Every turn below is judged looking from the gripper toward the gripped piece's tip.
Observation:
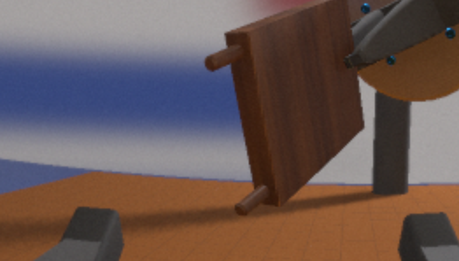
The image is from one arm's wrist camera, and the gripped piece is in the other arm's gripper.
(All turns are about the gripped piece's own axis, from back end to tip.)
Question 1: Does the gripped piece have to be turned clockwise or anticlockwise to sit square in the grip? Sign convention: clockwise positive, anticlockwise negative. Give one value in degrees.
20
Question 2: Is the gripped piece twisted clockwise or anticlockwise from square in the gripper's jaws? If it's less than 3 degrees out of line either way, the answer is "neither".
Anticlockwise
